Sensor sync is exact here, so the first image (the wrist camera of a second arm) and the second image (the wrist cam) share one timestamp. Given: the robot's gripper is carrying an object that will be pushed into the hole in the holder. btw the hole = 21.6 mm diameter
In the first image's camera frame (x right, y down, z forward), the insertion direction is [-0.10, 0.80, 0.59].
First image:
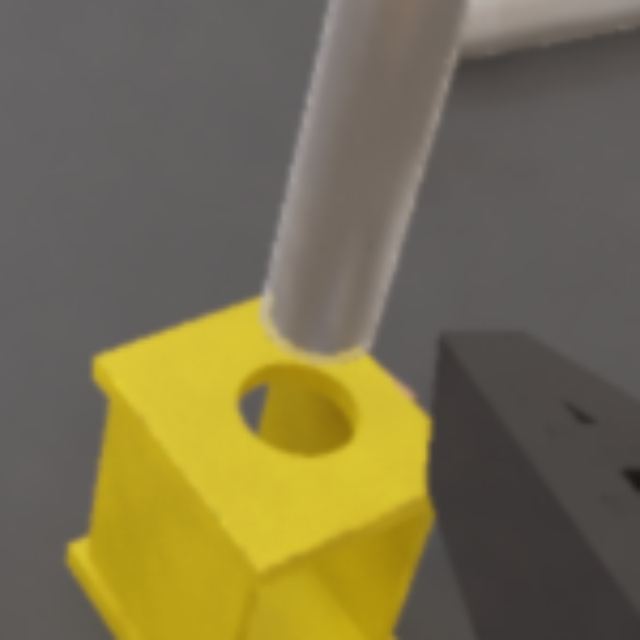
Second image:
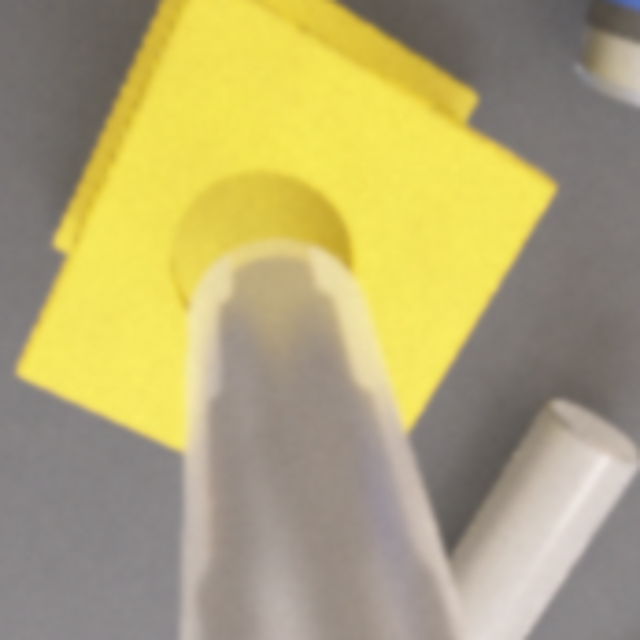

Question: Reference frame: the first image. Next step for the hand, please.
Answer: It's lined up and straight, so guide it straight in.
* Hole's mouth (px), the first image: (298, 408)
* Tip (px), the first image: (315, 327)
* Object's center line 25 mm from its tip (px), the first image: (345, 212)
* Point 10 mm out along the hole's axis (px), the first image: (308, 368)
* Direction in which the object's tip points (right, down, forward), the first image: [-0.10, 0.80, 0.59]
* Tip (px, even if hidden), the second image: (279, 326)
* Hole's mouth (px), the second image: (264, 265)
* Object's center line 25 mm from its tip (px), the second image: (292, 420)
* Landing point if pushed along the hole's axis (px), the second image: (270, 269)
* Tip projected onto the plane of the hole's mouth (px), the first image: (294, 409)
